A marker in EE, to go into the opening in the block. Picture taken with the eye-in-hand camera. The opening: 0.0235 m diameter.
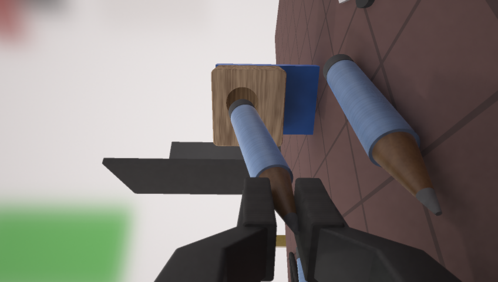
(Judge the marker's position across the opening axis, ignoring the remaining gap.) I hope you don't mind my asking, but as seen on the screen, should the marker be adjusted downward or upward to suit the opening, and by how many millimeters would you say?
Downward, 1 mm
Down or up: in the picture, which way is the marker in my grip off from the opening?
up
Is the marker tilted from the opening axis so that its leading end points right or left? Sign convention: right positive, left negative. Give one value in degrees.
-11
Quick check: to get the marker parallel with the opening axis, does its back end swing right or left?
left
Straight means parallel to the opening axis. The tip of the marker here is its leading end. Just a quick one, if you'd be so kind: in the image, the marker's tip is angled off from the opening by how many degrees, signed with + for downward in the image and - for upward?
-10°
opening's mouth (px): [242, 103]
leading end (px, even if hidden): [241, 110]
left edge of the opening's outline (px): [226, 103]
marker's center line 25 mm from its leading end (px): [249, 128]
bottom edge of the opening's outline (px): [242, 118]
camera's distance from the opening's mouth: 20.3 cm
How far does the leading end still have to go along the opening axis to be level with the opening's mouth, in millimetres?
Hard to tell from nearly end-on: roughly 10 to 32 mm. A side view would help.
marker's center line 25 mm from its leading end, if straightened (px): [240, 121]
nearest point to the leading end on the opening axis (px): [241, 112]
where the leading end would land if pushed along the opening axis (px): [242, 101]
